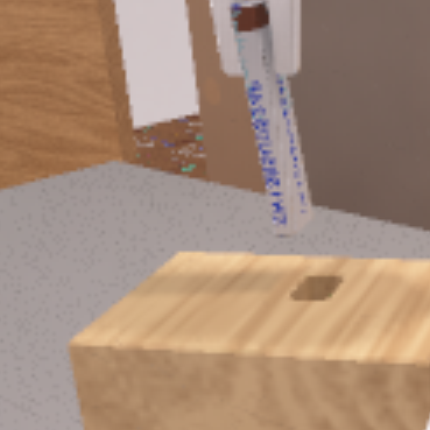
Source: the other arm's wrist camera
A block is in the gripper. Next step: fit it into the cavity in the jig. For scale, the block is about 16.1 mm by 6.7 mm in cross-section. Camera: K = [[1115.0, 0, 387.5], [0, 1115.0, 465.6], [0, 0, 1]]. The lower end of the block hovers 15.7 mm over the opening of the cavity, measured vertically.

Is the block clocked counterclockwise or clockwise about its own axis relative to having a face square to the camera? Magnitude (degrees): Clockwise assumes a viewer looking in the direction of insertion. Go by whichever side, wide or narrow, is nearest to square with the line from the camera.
Can't tell exactly from this view: somewhere between 41.0° clockwise and 12.0° clockwise. I'd look again from closer, or from another side.
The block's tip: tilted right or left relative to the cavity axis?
Right
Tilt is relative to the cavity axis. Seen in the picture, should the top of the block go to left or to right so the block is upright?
right
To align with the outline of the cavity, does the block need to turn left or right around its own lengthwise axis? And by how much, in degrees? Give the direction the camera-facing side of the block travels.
Can't tell exactly from this view: somewhere between 5.0° left and 24.0° right. I'd look again from closer, or from another side.
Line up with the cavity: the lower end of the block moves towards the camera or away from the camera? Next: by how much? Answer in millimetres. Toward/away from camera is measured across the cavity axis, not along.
Can't tell exactly from this view: somewhere between 11.0 mm towards and 2.0 mm away. I'd look again from closer, or from another side.
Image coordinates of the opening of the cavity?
(316, 286)
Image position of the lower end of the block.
(295, 227)
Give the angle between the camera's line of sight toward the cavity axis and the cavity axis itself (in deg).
70.3°
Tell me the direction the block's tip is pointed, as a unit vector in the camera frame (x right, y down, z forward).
[0.15, 0.88, 0.45]
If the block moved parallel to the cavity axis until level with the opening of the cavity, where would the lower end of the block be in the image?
(299, 280)
